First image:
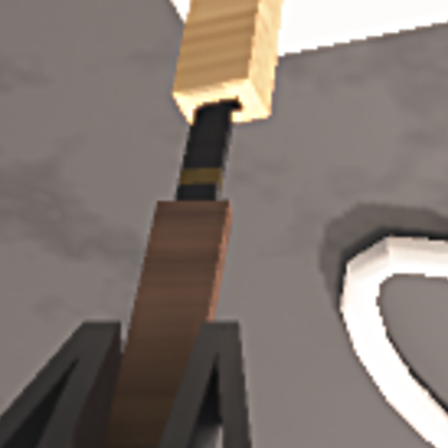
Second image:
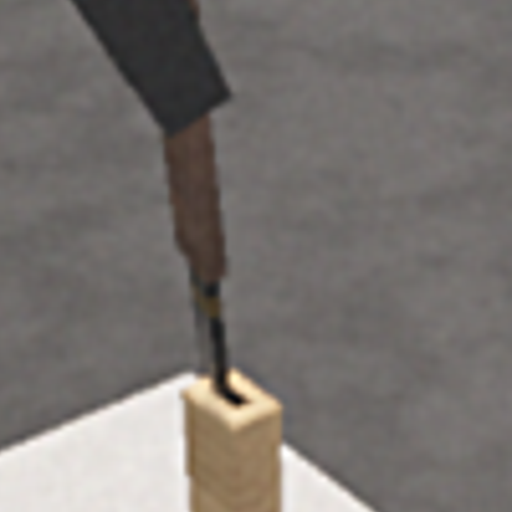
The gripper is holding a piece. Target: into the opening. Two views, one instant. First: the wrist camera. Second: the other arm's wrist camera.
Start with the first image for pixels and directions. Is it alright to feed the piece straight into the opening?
Not yet. Tilt the piece's tail end 3.2° to the far side, pivoting on its tip. Turn it 12.9° counterclockwise, as seen from its tail end. Shift the piece 0.5 mm right and 1.3 mm to the far side. Then guide it straight in.
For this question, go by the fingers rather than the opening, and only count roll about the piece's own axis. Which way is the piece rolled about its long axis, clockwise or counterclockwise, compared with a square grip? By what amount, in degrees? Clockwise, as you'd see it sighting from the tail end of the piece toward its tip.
Can't tell exactly from this view: probably between 19.0° clockwise and 10.0° counterclockwise. I'd look again from closer, or from another side.
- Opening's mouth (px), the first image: (220, 107)
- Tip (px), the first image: (214, 112)
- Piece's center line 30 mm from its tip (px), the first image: (168, 341)
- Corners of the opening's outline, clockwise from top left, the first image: (196, 105), (237, 96), (244, 109), (203, 117)
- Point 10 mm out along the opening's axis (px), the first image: (208, 180)
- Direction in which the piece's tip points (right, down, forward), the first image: [0.02, -0.66, 0.75]
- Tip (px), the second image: (216, 382)
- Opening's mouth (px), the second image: (230, 395)
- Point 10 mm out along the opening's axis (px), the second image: (225, 306)
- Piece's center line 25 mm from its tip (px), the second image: (188, 151)
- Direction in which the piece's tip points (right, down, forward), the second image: [0.03, 0.72, 0.70]
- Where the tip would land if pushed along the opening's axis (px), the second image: (217, 399)
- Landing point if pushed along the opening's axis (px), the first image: (216, 98)
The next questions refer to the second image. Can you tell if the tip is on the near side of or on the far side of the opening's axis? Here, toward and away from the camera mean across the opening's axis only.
Near side
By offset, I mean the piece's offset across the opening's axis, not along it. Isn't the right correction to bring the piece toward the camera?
No
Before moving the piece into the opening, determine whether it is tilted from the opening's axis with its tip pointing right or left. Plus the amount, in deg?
Right, 3.0°
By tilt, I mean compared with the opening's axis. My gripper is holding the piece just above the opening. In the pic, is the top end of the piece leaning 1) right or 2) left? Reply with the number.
2
